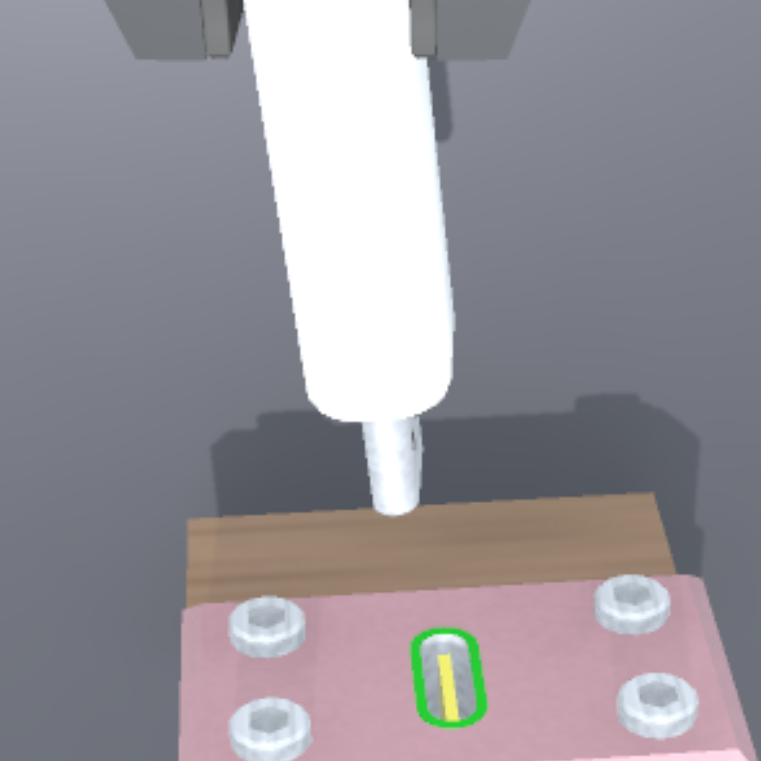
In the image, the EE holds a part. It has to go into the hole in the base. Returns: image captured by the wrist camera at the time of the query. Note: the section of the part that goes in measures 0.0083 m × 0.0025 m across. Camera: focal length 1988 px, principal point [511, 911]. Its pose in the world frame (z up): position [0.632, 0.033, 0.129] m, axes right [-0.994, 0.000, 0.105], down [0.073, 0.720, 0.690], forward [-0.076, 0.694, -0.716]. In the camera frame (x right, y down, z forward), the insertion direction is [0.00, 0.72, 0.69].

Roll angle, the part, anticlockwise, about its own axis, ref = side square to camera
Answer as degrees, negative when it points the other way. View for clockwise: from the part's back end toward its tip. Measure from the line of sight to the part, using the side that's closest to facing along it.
-6.3

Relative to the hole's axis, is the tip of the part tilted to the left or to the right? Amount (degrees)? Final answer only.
Right, 4.5°

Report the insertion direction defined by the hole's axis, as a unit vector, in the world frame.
[0.00, 1.00, 0.00]

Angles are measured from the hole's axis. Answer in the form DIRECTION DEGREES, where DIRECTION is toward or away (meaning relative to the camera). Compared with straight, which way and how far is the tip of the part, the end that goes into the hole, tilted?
toward 2.4

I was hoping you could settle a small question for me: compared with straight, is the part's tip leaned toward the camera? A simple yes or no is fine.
Yes

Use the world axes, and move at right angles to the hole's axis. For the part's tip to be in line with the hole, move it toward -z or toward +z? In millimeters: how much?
+z, 1 mm

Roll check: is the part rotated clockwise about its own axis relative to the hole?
Yes

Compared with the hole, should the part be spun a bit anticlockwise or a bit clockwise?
anticlockwise

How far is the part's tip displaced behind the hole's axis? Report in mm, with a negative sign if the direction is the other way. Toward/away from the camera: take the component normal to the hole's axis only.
0

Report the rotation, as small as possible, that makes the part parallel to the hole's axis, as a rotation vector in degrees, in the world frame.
[-3, 0, -4]

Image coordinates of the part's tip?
[399, 479]

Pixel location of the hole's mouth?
[448, 676]

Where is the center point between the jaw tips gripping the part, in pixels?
[327, 27]

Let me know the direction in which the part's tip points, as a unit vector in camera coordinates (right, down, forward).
[0.08, 0.74, 0.66]

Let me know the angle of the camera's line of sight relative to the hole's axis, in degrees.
52.8°

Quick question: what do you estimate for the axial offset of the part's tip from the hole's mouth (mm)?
13 mm

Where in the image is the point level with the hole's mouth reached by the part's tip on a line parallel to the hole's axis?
[407, 672]
